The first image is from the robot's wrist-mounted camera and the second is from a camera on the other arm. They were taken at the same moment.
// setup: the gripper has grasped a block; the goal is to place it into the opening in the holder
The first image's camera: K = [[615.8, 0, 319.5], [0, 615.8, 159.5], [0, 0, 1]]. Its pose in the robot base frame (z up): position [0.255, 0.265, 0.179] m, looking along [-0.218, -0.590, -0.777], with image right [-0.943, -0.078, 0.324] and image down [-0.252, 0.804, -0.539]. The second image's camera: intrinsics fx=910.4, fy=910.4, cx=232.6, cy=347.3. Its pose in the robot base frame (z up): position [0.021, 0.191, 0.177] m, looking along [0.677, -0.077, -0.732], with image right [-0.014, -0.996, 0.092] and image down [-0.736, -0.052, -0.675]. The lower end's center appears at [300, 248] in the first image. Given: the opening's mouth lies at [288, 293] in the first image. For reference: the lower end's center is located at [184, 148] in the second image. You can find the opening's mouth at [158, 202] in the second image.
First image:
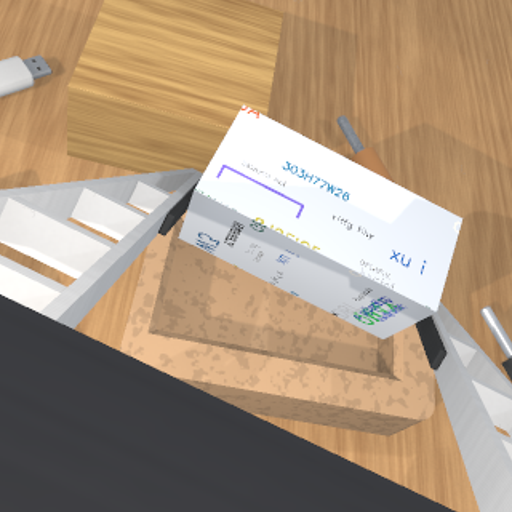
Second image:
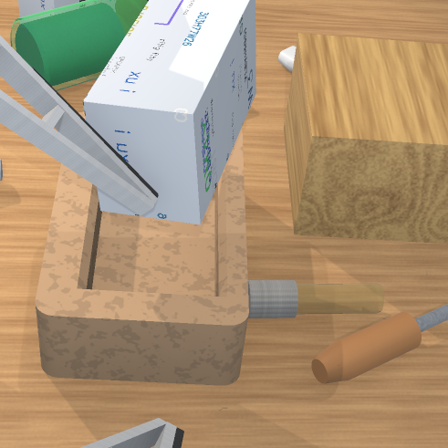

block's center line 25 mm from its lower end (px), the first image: [330, 213]
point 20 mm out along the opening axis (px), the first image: [311, 264]
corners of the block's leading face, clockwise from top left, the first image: [221, 161], [409, 257], [383, 339], [178, 238]
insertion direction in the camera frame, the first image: [-0.32, 0.54, 0.78]
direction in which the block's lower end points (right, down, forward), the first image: [-0.30, 0.44, 0.84]
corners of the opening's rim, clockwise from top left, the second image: [107, 127], [218, 135], [219, 291], [86, 283]
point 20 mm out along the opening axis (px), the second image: [161, 139]
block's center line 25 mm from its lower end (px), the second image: [177, 59]
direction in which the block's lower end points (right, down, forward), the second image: [0.03, 0.68, 0.73]
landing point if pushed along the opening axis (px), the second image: [180, 198]
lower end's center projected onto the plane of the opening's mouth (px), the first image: [283, 272]

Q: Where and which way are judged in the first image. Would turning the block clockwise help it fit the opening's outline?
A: No.

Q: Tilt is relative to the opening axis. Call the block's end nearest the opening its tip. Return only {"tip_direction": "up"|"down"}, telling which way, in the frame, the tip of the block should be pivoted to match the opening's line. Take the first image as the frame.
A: {"tip_direction": "down"}

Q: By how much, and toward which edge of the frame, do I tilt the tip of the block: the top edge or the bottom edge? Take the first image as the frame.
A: 7° toward the bottom edge

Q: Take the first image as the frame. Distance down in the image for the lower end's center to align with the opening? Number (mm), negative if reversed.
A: +6

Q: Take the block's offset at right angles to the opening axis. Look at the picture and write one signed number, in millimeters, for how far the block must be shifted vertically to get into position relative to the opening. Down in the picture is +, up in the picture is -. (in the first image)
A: +6 mm

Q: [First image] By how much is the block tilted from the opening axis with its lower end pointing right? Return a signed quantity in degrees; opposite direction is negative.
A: +1

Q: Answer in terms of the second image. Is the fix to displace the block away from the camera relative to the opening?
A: No

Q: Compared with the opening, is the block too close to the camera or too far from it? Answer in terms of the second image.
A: Too far
